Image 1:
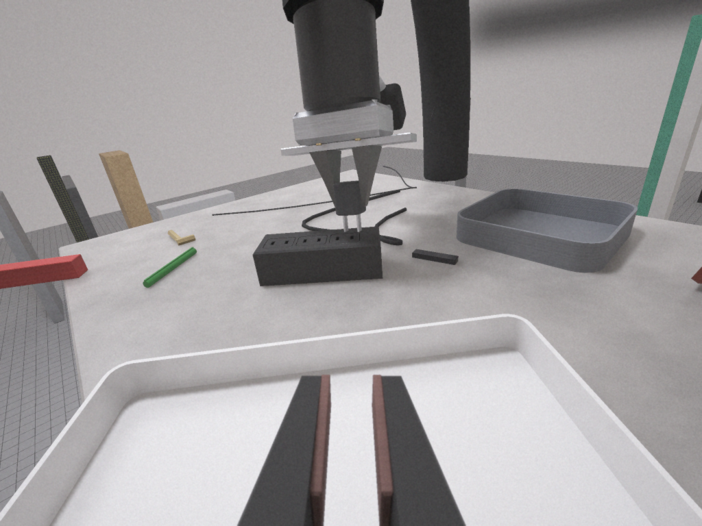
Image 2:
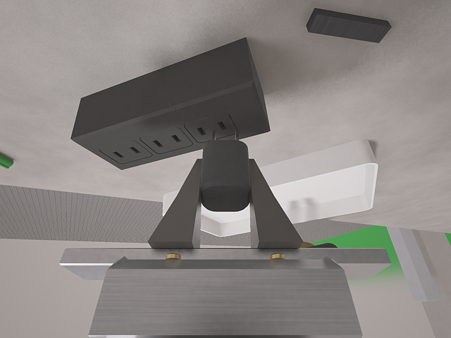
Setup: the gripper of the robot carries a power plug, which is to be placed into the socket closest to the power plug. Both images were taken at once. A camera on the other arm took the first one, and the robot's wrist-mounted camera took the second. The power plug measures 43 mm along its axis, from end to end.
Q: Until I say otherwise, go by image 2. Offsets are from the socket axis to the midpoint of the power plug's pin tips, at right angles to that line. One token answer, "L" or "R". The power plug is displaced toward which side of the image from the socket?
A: R

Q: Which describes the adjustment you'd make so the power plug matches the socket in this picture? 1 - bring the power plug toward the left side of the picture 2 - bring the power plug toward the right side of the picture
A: 1

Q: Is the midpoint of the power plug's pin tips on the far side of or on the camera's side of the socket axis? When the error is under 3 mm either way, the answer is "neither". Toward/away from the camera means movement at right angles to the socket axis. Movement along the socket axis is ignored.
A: neither

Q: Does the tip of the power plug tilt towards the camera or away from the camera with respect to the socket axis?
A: Away

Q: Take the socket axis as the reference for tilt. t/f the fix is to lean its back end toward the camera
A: false

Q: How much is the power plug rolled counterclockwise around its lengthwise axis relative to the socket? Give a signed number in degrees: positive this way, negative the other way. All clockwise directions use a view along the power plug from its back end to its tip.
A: -20

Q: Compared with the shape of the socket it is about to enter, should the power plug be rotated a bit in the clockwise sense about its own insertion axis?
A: No

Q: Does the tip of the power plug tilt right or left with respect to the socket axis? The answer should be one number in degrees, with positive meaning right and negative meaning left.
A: 4

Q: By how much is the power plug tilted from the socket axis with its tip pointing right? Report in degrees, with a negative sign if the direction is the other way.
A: 4
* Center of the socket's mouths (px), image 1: (344, 237)
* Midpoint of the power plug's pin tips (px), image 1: (353, 231)
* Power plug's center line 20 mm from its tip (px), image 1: (350, 208)
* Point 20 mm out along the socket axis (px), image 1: (342, 216)
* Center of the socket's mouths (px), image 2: (211, 129)
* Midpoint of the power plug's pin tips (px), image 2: (225, 133)
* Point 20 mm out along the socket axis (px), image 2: (213, 159)
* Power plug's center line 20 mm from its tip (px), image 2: (225, 161)
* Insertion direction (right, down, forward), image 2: [-0.07, -0.88, 0.46]
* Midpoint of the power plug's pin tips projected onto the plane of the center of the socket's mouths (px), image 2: (224, 125)
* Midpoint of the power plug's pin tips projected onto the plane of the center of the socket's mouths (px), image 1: (353, 237)
